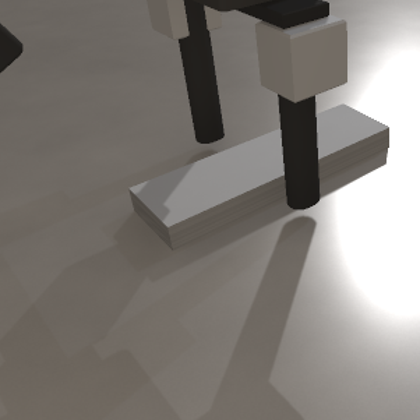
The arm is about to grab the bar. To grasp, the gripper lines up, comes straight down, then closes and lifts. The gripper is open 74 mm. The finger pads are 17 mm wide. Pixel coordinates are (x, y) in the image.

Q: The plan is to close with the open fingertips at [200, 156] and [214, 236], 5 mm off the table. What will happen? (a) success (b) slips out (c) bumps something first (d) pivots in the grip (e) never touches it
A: b
